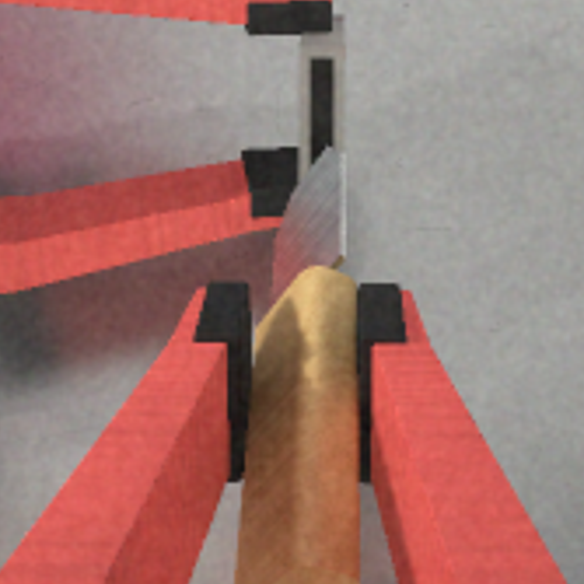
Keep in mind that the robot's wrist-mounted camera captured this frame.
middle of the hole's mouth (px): (322, 128)
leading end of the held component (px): (310, 170)
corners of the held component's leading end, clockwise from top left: (327, 145), (330, 146), (294, 194), (291, 193)
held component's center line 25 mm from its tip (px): (307, 259)
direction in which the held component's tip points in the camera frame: [0.01, -0.62, 0.79]
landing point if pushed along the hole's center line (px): (311, 152)
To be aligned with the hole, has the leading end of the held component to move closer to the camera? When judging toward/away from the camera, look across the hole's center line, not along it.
yes
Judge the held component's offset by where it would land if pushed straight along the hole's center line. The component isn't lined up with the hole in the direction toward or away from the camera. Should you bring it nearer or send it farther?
Nearer
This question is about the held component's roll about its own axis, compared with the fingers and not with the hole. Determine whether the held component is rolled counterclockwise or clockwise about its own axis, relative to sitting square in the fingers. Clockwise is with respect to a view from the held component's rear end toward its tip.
clockwise
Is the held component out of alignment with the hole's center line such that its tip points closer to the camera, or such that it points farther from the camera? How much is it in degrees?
19.9 deg closer
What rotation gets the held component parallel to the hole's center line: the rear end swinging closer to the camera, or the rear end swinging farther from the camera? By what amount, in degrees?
19.9 deg closer
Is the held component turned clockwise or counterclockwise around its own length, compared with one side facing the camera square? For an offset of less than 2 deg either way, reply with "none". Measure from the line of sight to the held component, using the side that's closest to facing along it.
clockwise
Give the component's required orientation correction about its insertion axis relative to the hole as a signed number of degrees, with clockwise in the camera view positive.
-29.2°
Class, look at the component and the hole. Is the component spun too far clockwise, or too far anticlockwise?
clockwise
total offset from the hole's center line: 6 mm
